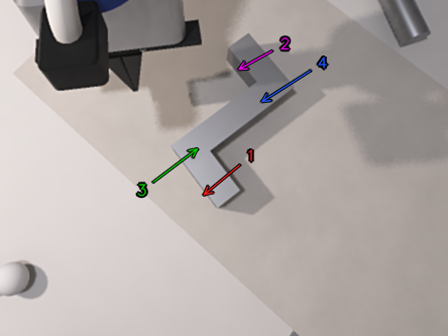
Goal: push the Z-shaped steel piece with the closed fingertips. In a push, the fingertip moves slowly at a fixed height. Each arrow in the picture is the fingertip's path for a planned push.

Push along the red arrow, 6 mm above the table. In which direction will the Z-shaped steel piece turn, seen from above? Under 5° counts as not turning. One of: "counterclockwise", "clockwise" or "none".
clockwise
